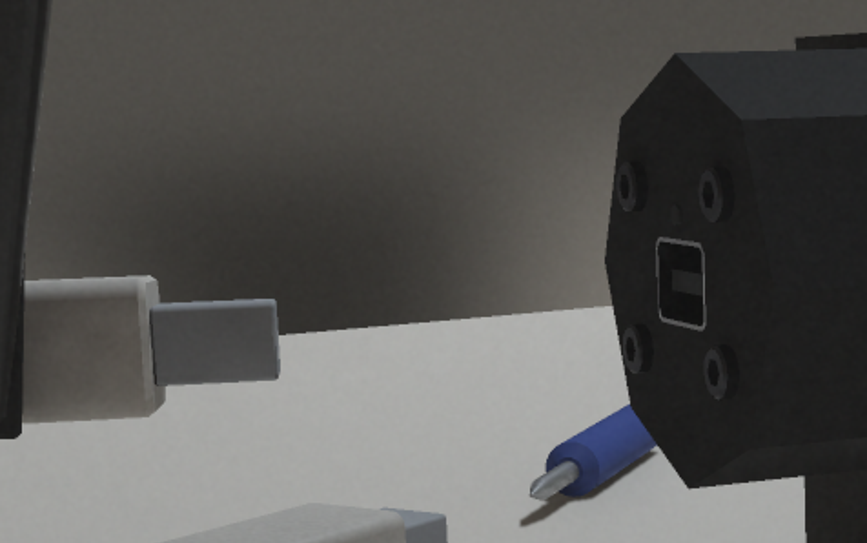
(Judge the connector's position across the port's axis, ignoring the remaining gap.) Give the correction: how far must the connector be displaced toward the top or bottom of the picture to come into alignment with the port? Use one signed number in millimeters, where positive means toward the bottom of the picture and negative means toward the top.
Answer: -2.4 mm
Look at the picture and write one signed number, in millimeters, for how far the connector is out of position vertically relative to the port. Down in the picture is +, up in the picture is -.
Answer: +2.4 mm
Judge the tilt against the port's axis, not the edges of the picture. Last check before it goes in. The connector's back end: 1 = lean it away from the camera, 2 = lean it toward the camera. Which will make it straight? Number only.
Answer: 2
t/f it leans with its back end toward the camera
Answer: false
